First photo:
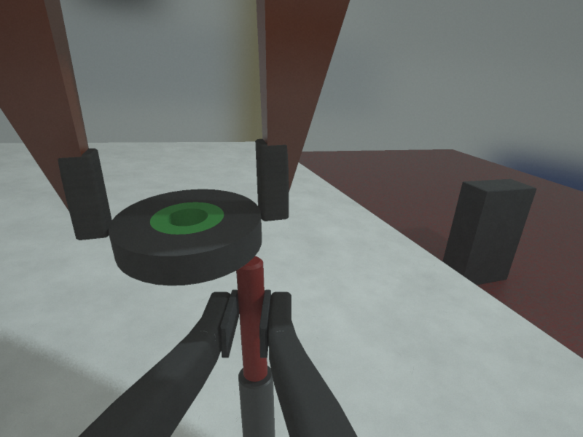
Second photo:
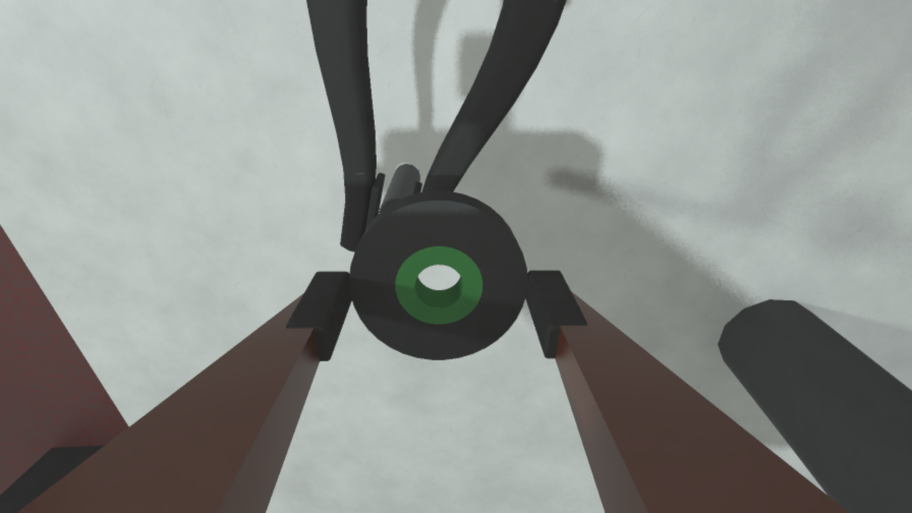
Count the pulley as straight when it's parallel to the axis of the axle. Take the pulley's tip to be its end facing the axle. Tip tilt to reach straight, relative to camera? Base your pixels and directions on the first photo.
3° toward the camera.
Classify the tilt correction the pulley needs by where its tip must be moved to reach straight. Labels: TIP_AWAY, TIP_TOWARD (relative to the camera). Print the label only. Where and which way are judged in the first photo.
TIP_TOWARD
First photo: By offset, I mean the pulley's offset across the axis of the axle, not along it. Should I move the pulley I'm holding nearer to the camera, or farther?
I should move it farther.
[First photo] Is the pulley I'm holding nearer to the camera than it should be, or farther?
It's nearer than it should be.
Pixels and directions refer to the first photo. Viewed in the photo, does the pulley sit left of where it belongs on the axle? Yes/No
Yes
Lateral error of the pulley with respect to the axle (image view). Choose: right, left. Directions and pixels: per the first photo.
Left
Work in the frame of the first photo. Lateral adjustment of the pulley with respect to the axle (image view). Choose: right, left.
Right
